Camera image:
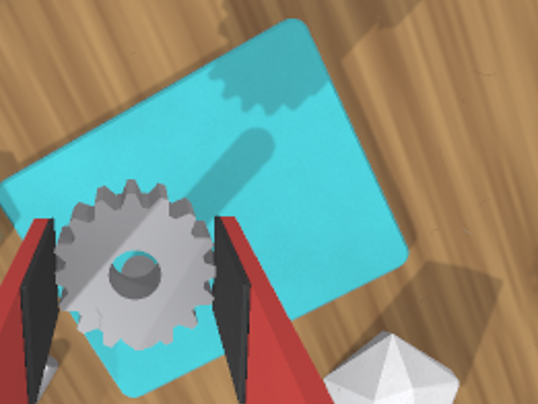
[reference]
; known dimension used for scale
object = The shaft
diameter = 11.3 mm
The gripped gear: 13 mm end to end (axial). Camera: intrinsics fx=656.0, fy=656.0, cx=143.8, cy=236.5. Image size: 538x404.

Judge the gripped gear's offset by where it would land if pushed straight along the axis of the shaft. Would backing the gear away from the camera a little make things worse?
No
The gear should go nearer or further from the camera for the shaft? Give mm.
Further, 22.0 mm.
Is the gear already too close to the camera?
Yes
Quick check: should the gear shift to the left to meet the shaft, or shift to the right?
It should shift to the right.
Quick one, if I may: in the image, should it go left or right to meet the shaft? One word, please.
right
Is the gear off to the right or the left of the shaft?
It's off to the left.
